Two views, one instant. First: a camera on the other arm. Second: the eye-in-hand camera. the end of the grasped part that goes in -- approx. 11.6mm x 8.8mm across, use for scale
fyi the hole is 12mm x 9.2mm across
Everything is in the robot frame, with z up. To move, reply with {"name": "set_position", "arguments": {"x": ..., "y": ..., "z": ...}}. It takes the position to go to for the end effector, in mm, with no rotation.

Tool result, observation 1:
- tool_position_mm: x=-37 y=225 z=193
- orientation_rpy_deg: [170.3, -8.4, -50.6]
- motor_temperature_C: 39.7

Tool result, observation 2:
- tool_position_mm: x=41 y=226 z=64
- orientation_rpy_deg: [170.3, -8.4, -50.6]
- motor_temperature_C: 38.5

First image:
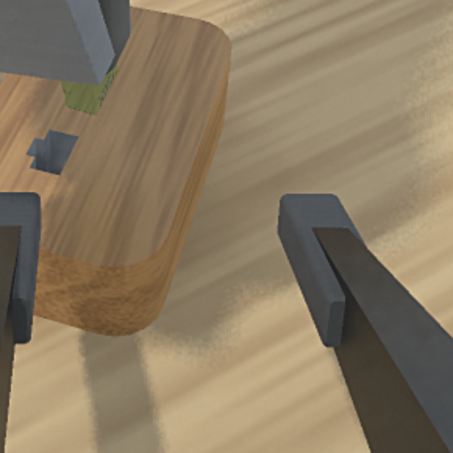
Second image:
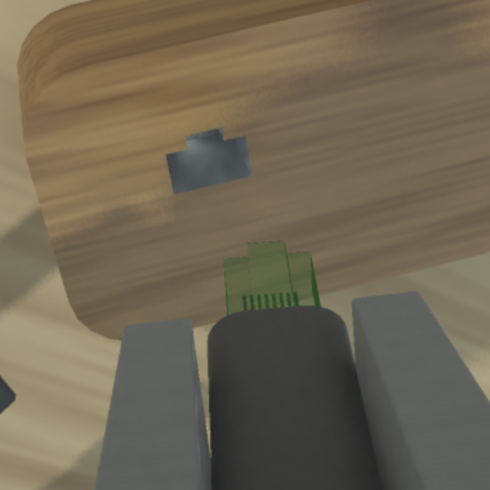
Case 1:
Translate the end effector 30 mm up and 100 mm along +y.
{"name": "set_position", "arguments": {"x": 41, "y": 326, "z": 94}}
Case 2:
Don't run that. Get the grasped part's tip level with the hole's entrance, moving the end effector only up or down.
{"name": "set_position", "arguments": {"x": 41, "y": 226, "z": 46}}
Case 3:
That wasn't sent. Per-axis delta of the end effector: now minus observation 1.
x=78 y=1 z=-129
